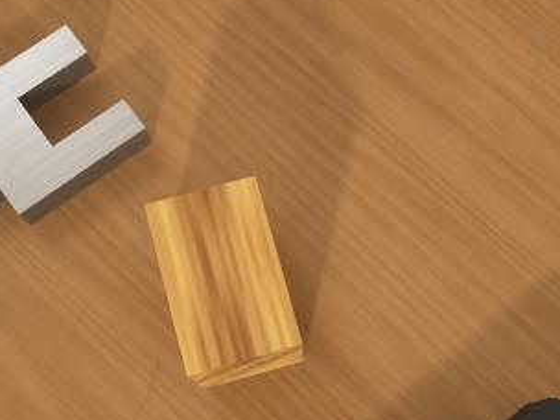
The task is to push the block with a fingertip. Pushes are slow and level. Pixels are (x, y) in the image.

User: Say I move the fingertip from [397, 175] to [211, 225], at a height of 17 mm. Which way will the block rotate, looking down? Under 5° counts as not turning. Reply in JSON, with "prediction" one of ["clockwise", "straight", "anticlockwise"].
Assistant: {"prediction": "anticlockwise"}
